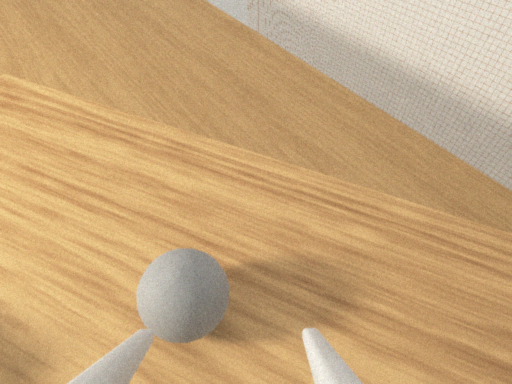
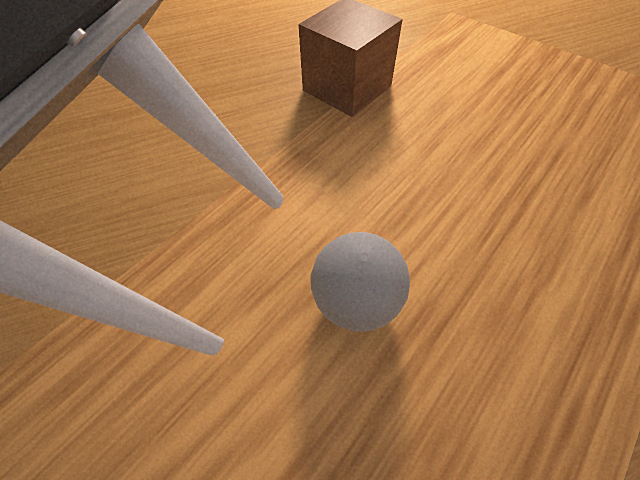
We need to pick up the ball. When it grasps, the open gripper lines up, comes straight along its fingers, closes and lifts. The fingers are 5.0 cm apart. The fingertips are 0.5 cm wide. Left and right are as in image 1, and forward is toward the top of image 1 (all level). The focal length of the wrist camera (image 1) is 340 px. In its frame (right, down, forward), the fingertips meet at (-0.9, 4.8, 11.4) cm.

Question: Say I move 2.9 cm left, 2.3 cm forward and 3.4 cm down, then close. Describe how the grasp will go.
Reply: It slips out of the fingers as they lift.
